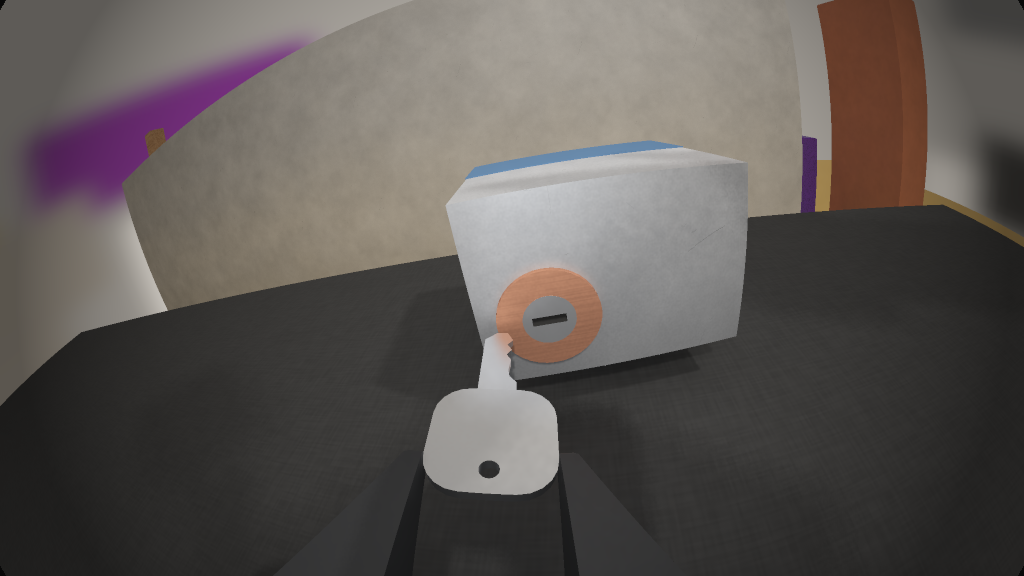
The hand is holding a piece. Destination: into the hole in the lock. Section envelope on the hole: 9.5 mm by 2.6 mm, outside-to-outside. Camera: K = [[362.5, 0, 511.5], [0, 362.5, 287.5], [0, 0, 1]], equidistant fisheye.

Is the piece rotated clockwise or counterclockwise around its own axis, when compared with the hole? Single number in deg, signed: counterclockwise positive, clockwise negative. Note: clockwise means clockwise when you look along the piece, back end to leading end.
-11
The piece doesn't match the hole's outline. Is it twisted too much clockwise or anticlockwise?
clockwise
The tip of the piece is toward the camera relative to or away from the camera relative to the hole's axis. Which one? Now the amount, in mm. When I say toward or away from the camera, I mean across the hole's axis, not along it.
3 mm away
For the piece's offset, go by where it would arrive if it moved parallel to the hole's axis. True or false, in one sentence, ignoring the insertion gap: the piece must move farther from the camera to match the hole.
False, it must not move farther from the camera.
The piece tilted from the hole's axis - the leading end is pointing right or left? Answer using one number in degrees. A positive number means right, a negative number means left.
3
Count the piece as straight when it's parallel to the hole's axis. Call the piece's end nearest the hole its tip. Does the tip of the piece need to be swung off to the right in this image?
No.
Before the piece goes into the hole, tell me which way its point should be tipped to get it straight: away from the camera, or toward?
Away
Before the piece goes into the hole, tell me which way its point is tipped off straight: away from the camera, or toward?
Toward
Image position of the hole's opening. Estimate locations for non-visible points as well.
(549, 320)
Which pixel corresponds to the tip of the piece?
(502, 335)
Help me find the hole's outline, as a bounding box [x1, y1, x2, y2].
[531, 313, 567, 326]
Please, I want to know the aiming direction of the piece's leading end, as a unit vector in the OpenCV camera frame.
[0.04, -0.51, 0.86]
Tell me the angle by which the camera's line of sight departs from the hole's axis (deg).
31
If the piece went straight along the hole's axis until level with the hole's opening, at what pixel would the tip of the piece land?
(503, 331)
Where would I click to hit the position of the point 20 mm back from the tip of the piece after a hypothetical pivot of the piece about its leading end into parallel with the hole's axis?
(501, 383)
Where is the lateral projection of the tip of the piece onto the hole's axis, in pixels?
(550, 324)
